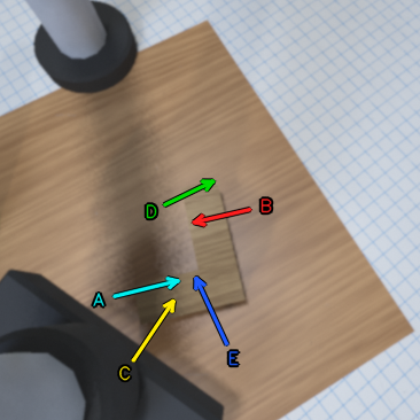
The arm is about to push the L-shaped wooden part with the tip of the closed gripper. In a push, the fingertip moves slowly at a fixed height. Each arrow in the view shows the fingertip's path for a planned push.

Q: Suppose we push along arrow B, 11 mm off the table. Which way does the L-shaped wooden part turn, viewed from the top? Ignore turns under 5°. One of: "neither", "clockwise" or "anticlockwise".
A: anticlockwise
